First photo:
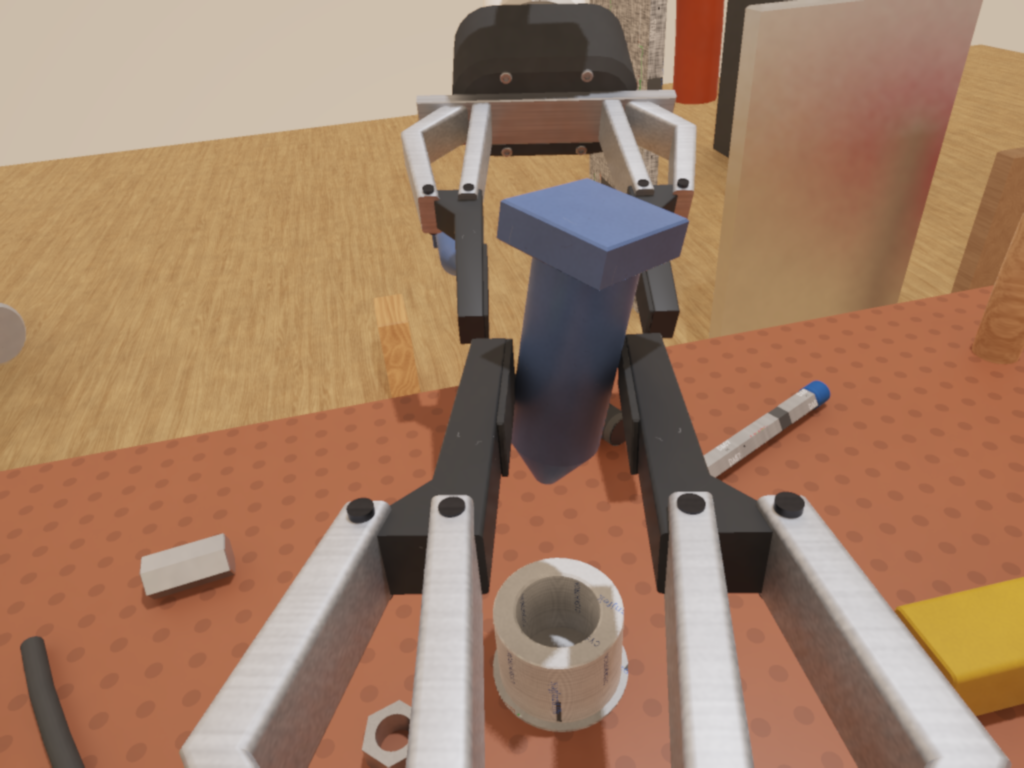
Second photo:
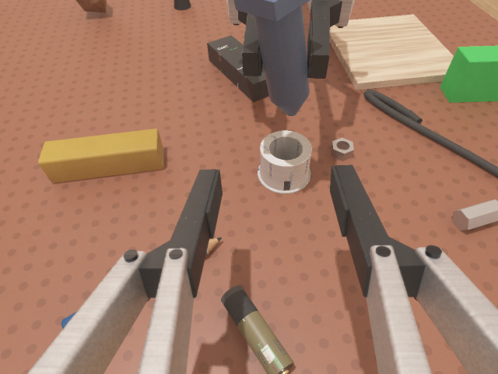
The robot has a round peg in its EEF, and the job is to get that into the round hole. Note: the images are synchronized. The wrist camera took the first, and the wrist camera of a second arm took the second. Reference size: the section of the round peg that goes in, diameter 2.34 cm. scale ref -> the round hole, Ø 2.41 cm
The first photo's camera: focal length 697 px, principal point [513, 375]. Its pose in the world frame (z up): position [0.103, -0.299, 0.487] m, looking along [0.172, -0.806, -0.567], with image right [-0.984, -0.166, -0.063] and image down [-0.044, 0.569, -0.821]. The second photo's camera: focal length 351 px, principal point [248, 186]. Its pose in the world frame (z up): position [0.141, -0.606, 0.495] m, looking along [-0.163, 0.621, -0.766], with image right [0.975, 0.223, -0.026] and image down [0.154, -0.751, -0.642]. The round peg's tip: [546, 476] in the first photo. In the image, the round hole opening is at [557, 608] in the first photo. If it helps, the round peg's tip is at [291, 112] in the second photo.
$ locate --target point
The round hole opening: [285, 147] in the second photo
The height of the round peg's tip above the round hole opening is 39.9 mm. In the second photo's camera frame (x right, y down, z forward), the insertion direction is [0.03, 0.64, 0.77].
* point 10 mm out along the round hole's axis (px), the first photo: [556, 585]
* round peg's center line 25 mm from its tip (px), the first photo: [560, 400]
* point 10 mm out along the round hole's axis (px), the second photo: [286, 136]
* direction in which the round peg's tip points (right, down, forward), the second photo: [0.20, 0.63, 0.75]
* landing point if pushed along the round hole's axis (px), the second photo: [288, 159]
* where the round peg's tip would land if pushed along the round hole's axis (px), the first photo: [551, 575]
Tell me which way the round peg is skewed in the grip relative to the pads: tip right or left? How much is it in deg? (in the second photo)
10° right
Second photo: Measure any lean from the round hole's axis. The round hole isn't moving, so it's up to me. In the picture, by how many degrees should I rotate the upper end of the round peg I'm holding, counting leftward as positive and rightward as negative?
-10°
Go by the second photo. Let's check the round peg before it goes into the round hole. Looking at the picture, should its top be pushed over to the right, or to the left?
Right
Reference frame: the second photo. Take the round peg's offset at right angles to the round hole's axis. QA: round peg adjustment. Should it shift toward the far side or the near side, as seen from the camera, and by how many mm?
Far side, 12 mm
